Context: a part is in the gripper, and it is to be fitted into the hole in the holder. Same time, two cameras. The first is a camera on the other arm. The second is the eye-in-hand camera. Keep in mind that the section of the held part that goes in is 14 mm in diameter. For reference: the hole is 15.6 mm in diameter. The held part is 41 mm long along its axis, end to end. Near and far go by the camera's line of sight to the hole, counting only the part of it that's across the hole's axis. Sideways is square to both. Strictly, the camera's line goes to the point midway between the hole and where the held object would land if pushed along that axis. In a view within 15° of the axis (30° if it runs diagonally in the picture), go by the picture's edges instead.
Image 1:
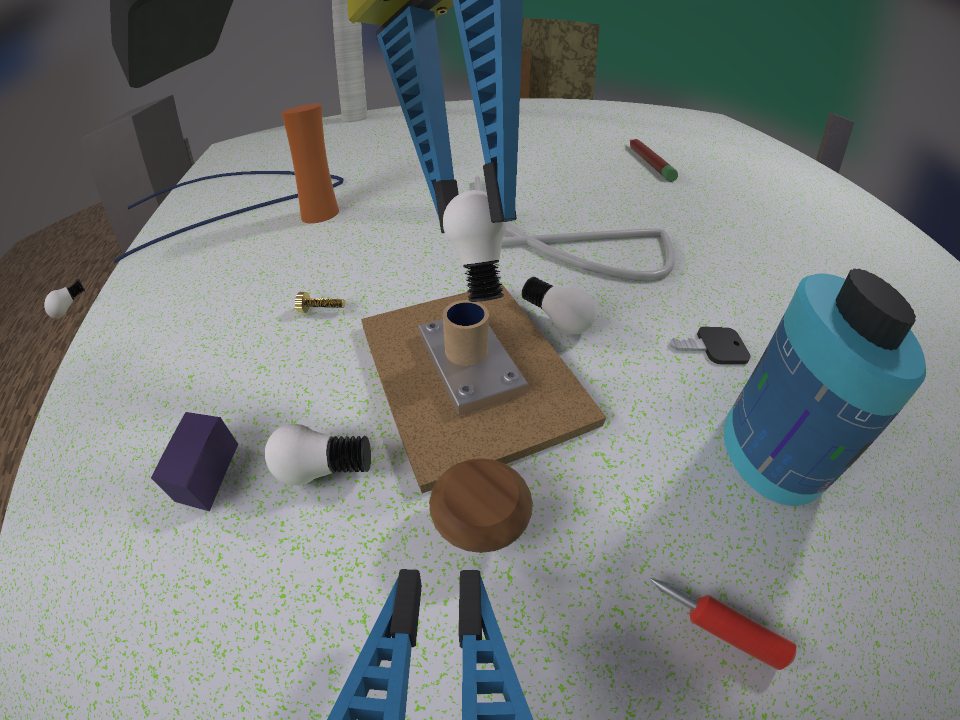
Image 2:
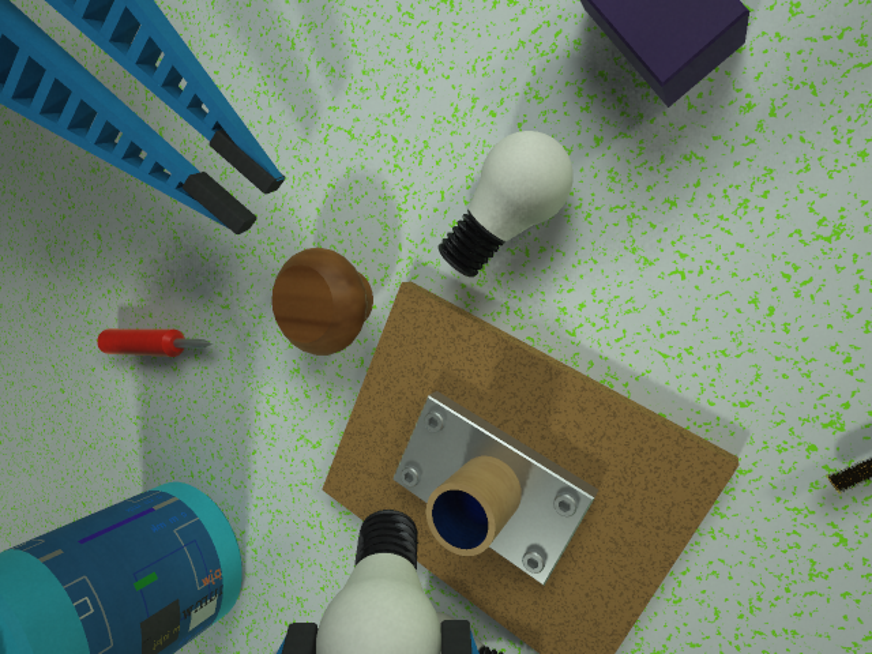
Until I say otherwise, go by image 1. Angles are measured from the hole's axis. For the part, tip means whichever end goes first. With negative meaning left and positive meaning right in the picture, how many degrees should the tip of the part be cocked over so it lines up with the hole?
-8°
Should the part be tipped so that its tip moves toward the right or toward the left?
Its tip should move toward the left.
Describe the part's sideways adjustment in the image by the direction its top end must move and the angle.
Right, 8°
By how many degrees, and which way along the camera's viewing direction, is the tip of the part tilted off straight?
30° toward the camera
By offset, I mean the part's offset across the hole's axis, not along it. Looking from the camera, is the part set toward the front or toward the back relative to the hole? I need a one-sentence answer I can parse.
It is set toward the front.
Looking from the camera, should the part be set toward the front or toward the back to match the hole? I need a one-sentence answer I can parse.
It should be set toward the back.
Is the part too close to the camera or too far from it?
Too close
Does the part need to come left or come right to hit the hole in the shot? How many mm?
Left, 8.1 mm
